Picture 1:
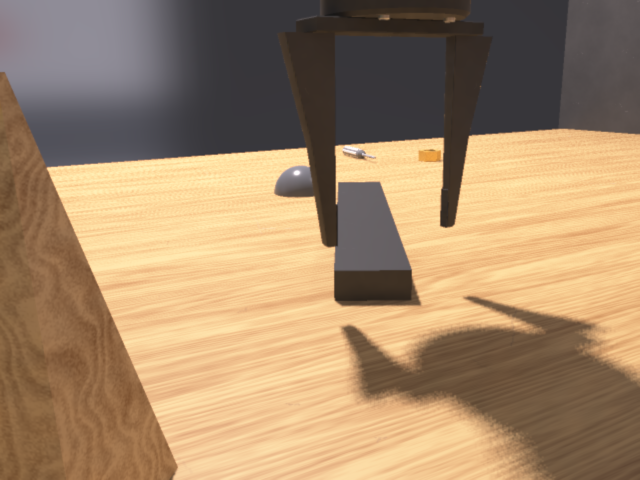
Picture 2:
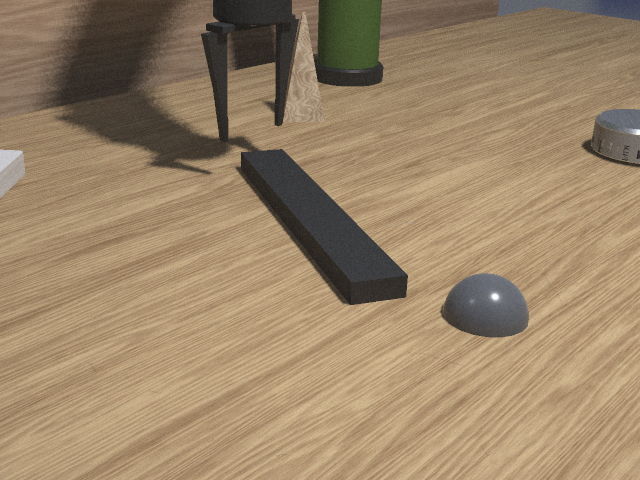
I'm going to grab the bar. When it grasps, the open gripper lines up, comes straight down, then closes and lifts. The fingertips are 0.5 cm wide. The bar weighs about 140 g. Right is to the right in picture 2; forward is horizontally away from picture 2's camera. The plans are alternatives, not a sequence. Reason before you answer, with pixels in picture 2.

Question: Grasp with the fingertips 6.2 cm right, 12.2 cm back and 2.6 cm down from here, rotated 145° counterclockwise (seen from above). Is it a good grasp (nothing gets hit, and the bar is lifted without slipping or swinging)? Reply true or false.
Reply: Open fingertips: (281, 218) and (361, 212)
Their height above the table: 0.7 cm
Way in: clear.
The fingers overlap it by 0.9 cm from their tips.
Width at the pads: 3.7 cm
Once gripped, the pads press on it head-on.
Weight: about 140 g
Center of mass: (310, 213), 0.4 cm horizontally from the middle of where it's gripped
The pads can hold that.
Answer: true

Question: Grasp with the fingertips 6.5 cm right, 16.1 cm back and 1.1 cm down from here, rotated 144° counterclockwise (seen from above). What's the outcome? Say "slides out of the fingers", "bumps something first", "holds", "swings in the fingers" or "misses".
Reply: Open fingertips: (284, 219) and (370, 213)
Their height above the table: 2.2 cm
Way in: clear.
Between the pads: nothing. They close 0.6 cm short of it.
Answer: misses

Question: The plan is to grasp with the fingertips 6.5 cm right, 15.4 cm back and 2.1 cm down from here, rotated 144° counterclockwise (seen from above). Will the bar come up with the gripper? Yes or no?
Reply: Open fingertips: (283, 229) and (368, 223)
Their height above the table: 1.1 cm
Way in: clear.
The fingers overlap it by 0.4 cm from their tips.
Width at the pads: 3.8 cm
Once gripped, the pads press on it about 5° from head-on.
Weight: about 140 g
Center of mass: (310, 213), 3.5 cm horizontally from the middle of where it's gripped
The pads can hold that.
Answer: Yes

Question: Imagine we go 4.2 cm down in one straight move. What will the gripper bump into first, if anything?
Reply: Path of the gripper's tip: (252, 132) to (252, 178)
Height above the table: 3.3 cm to -0.9 cm
After 3.4 cm, a finger hits the table at (274, 160).
Answer: The table

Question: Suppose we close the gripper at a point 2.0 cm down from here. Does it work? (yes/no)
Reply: Open fingertips: (226, 163) and (276, 147)
Their height above the table: 1.3 cm
Way in: clear.
The fingers overlap it by 0.3 cm from their tips.
They meet a corner or a slope.
That's too steep for friction to hold.
Answer: no
